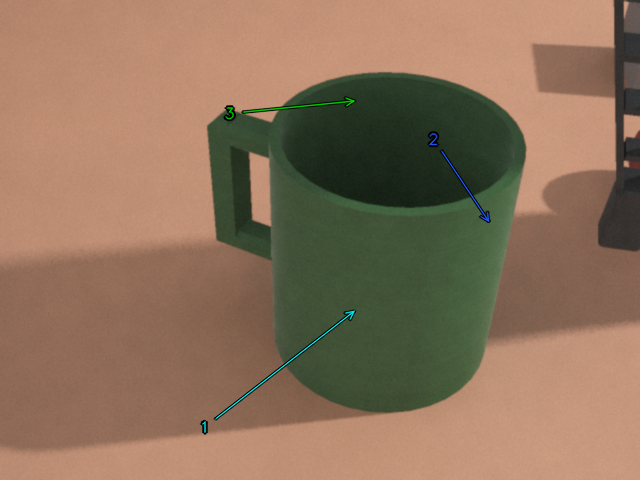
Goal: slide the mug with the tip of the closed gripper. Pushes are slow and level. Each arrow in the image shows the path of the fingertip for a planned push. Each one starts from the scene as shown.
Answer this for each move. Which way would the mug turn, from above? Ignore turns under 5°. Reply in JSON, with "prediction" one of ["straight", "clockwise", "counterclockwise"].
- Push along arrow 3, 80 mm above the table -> {"prediction": "clockwise"}
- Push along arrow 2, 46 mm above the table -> {"prediction": "clockwise"}
